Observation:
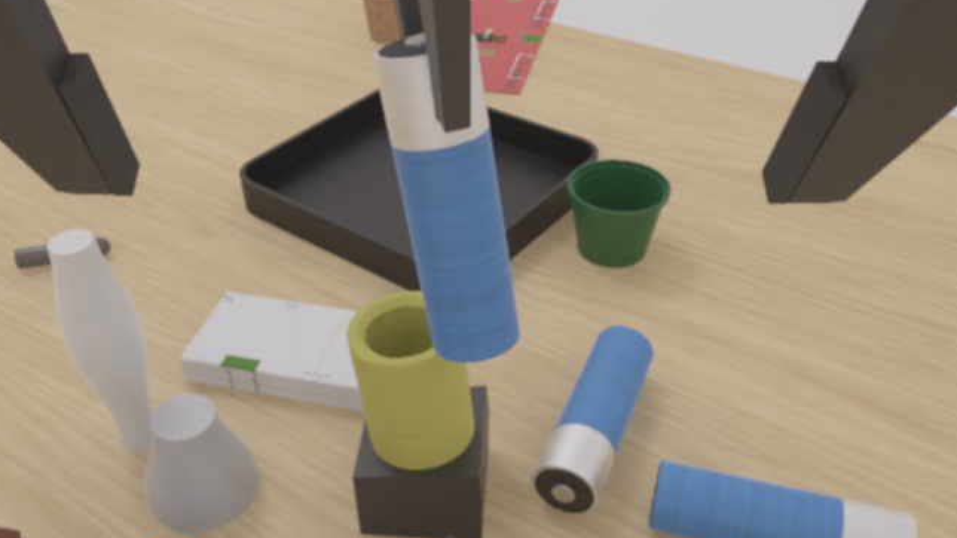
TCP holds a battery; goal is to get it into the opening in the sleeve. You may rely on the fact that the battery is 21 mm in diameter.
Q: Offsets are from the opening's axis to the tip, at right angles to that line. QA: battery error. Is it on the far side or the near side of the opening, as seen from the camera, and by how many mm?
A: Near side, 25 mm

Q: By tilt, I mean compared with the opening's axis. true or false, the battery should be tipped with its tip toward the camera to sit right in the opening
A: false

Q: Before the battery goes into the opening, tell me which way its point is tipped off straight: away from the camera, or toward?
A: Toward

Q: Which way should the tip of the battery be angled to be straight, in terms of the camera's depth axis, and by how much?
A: Away from the camera, 11°

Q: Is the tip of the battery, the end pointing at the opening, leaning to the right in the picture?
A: Yes

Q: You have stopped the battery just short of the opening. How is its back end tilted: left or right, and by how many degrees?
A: Left, 2°

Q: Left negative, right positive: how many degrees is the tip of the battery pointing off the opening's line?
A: 2°

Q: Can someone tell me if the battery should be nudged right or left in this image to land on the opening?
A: It should be nudged left.
